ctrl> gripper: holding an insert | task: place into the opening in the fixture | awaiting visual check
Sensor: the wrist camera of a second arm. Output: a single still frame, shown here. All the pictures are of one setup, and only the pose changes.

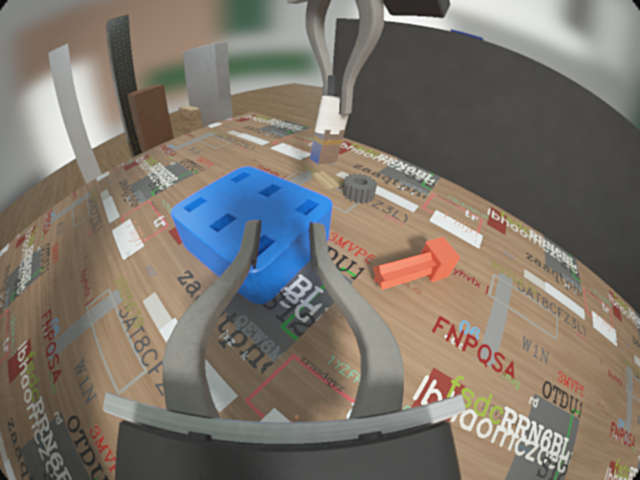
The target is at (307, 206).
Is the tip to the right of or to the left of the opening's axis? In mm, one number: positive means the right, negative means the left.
+9.3
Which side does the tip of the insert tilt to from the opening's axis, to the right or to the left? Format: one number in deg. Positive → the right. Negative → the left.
-8.4
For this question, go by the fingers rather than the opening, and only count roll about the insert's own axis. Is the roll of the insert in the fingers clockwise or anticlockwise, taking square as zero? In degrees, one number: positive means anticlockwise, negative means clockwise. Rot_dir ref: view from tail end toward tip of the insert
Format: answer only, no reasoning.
+0.2
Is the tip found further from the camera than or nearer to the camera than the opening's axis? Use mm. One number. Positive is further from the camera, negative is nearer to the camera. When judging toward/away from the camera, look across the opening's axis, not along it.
+12.9
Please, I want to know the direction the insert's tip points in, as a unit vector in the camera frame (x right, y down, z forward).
[-0.20, 0.76, 0.62]

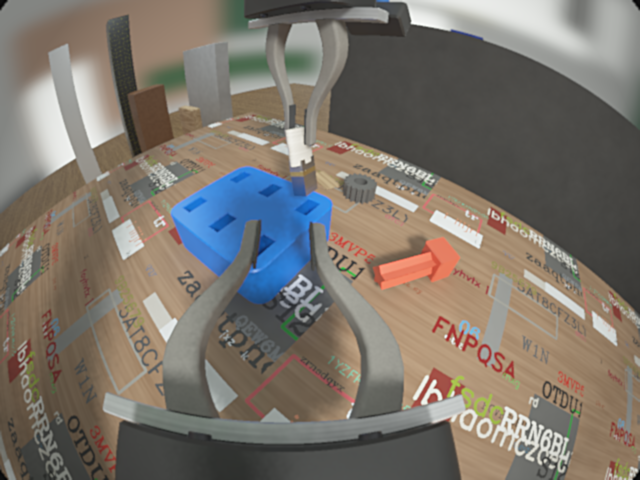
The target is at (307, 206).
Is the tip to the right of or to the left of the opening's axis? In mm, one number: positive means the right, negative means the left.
-1.1
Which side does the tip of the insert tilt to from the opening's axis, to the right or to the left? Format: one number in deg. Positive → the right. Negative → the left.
+8.8
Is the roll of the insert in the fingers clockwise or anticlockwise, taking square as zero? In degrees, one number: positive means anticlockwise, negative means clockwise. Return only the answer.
+17.0
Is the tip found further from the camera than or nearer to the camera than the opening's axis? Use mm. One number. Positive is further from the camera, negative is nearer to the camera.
+1.5
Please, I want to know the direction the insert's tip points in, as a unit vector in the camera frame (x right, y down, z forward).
[0.11, 0.86, 0.49]

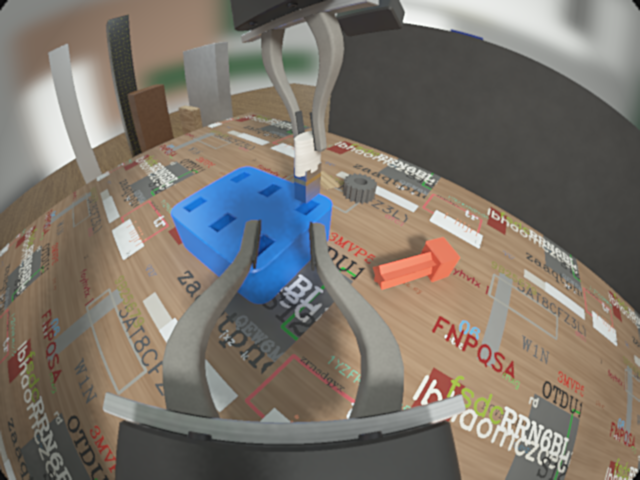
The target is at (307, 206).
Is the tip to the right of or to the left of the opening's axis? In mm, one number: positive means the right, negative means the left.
-0.2
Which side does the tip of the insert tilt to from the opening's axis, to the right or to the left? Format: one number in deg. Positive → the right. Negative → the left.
+0.4
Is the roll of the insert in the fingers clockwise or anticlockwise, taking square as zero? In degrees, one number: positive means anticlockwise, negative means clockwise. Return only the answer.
+10.7
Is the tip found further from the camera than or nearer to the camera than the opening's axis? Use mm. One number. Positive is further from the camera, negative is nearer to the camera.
-0.1
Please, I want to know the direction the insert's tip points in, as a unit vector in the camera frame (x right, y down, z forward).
[-0.04, 0.72, 0.70]

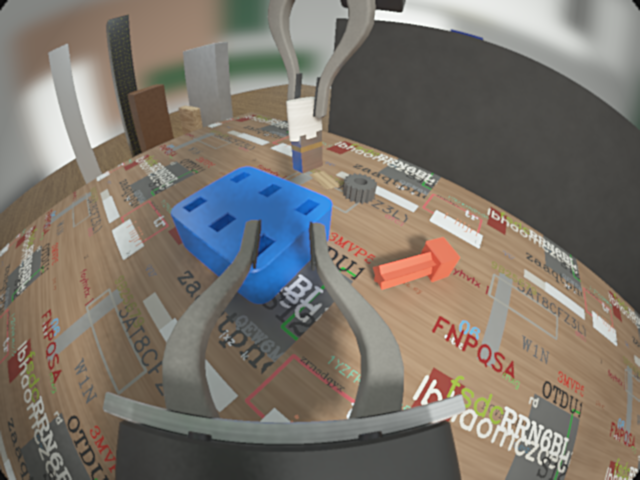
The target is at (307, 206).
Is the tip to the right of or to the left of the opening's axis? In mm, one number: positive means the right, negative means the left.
-0.2
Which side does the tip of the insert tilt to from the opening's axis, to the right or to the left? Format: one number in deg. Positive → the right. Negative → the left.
+4.7
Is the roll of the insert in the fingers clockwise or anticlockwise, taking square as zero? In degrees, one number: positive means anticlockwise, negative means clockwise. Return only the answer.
-17.6
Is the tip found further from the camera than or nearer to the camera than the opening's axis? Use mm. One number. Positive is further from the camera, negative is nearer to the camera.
+0.2
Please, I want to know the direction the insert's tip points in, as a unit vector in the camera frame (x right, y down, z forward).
[0.03, 0.75, 0.66]

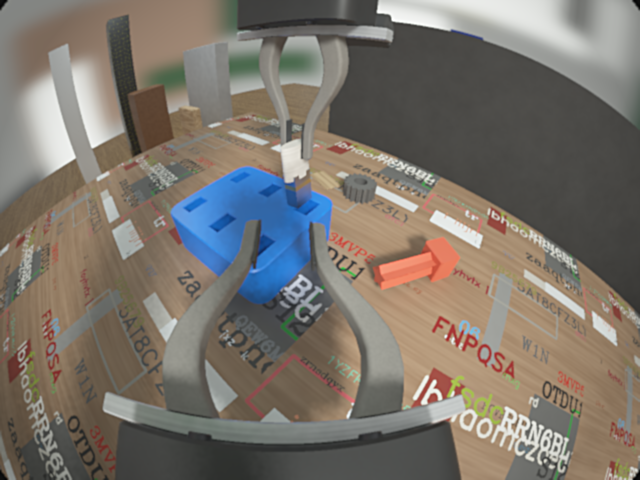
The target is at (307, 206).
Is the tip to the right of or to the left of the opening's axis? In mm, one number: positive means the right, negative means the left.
-5.4
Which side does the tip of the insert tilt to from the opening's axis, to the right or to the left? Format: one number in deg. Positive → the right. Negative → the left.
+5.4
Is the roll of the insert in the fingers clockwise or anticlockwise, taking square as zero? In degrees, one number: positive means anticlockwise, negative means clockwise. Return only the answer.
0.0
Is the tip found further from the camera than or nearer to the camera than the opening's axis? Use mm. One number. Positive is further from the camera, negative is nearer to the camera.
+4.3
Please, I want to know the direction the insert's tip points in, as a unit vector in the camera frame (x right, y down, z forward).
[0.04, 0.76, 0.65]
